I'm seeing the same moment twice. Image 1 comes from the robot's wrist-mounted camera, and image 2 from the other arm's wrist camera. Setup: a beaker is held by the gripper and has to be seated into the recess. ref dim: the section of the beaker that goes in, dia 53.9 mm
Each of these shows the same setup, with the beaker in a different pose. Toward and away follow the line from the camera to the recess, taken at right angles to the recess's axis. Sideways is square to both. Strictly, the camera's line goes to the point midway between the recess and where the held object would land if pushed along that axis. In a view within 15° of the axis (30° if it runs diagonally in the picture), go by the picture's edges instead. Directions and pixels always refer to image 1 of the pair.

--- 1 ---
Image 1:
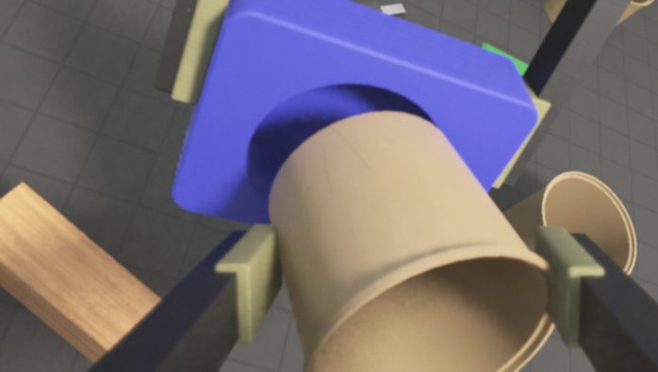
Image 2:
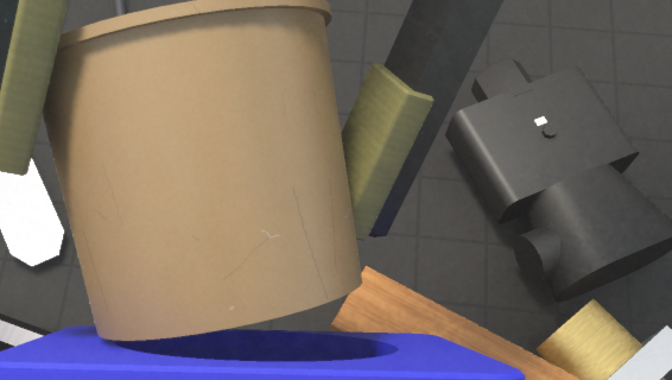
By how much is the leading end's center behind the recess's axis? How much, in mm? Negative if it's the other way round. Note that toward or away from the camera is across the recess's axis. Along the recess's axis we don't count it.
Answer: 3

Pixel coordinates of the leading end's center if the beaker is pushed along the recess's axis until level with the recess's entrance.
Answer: (363, 173)

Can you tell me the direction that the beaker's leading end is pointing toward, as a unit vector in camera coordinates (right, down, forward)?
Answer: [-0.33, -0.60, 0.73]

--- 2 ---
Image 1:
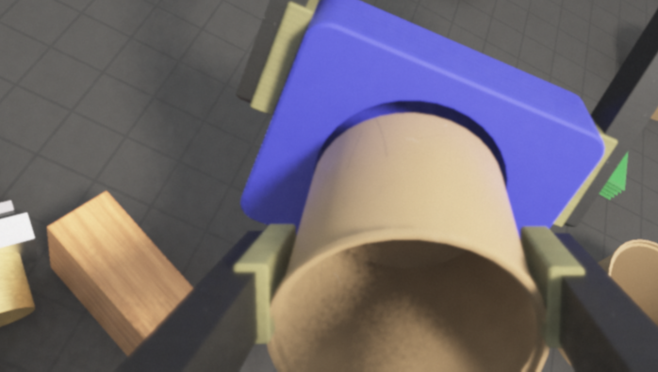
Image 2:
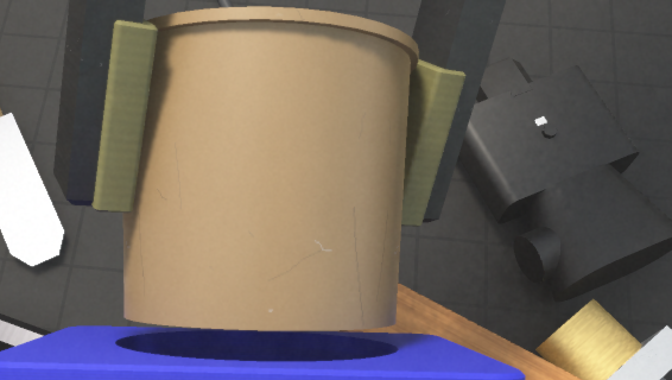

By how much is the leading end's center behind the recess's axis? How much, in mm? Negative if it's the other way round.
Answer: 0

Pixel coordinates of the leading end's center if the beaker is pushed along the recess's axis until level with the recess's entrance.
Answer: (407, 186)

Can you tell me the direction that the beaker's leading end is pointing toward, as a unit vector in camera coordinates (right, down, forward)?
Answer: [0.03, -0.52, 0.85]

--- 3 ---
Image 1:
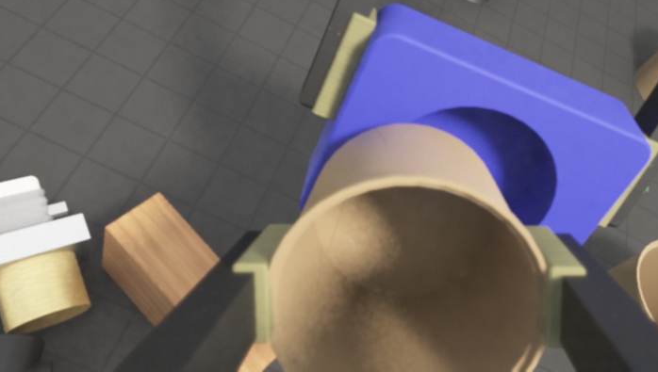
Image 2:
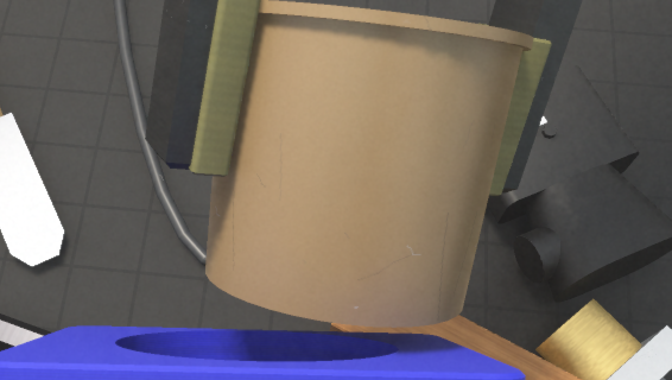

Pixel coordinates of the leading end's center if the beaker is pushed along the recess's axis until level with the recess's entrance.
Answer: (404, 189)

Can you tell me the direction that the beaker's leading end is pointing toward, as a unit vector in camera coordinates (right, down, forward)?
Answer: [0.02, -0.28, 0.96]

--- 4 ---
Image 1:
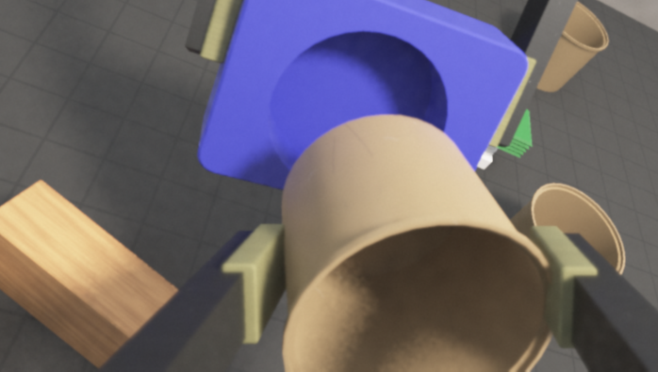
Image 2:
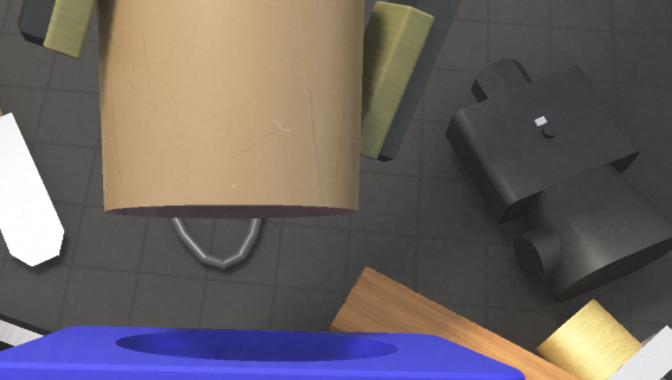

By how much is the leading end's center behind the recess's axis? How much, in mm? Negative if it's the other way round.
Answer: 13

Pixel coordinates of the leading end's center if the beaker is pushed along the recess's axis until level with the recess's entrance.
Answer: (363, 155)

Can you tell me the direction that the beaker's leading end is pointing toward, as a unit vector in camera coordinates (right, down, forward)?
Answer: [-0.20, -0.47, 0.86]

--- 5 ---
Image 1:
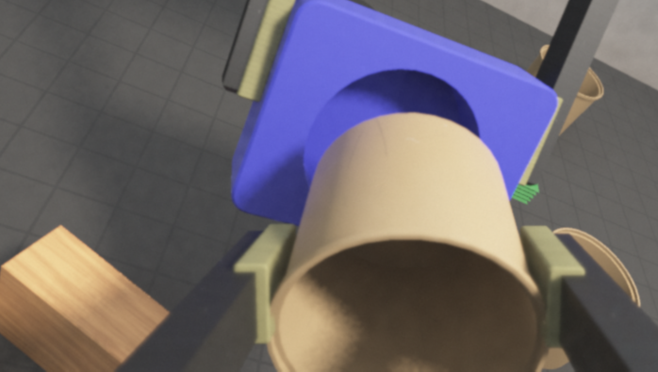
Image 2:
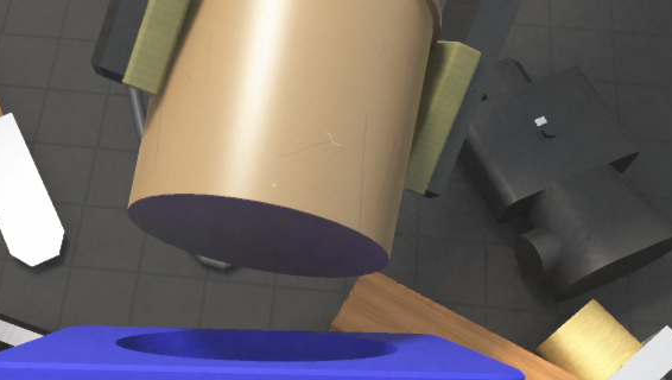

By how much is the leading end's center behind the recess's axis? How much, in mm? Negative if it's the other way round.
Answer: 3

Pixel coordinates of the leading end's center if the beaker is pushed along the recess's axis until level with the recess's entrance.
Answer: (391, 166)

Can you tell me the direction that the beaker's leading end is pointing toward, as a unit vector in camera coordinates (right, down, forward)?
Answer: [0.03, -0.52, 0.85]
